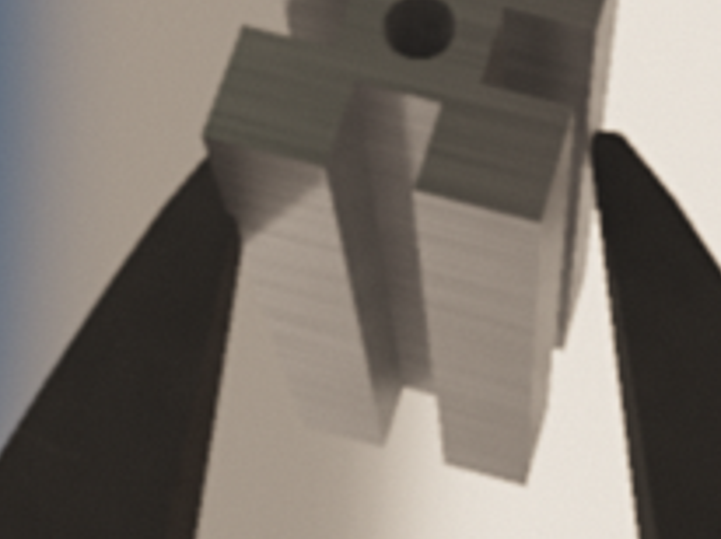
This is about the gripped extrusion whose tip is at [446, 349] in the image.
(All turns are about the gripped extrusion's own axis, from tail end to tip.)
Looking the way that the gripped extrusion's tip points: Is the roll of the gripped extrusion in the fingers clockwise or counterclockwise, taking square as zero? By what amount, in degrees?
clockwise, 16.9°
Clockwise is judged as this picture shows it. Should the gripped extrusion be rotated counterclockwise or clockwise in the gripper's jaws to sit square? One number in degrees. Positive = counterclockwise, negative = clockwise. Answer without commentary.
16.9
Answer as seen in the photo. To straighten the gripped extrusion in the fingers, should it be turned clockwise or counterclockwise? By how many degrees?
counterclockwise, 16.9°
